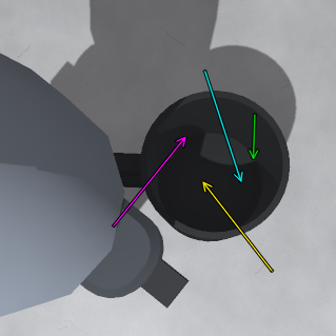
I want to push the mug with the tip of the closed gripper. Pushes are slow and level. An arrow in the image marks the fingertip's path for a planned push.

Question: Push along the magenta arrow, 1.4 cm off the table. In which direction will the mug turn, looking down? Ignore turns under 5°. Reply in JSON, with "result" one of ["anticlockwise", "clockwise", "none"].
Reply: {"result": "clockwise"}
